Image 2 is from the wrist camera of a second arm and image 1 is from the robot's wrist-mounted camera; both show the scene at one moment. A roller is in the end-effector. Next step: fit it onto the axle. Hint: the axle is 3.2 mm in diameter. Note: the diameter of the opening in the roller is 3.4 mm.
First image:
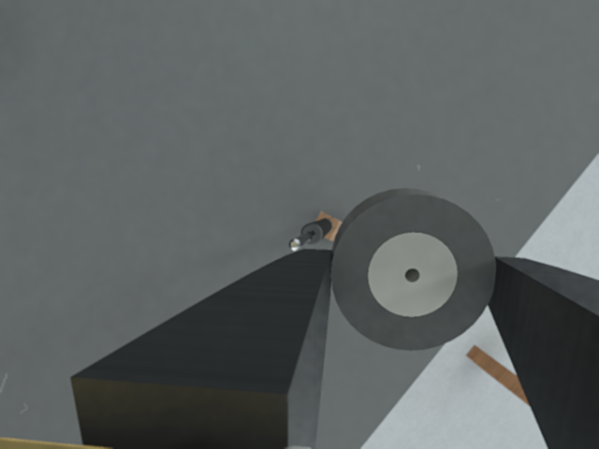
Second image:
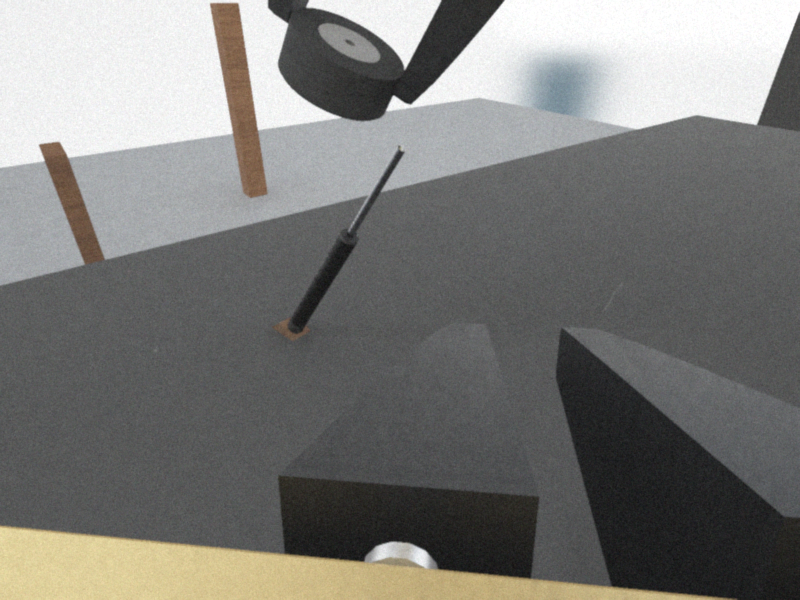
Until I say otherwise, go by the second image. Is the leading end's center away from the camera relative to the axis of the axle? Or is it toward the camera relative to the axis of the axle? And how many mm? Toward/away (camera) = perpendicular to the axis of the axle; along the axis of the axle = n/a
away, 5.5 mm
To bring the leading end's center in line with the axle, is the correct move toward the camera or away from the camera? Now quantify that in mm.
toward, 5.5 mm
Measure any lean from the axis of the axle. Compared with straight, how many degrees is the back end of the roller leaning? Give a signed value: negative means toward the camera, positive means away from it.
+8.7°
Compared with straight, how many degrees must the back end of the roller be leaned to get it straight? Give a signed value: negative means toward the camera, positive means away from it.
-8.7°
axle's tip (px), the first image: [294, 244]
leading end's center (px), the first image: [402, 258]
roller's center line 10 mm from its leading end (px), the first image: [408, 269]
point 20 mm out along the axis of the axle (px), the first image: [282, 251]
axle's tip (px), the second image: [402, 146]
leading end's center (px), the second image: [333, 86]
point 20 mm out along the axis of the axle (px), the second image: [431, 99]
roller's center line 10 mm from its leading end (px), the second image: [344, 57]
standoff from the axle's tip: 2.9 mm
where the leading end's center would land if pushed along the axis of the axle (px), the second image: [330, 93]
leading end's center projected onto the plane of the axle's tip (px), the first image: [401, 257]
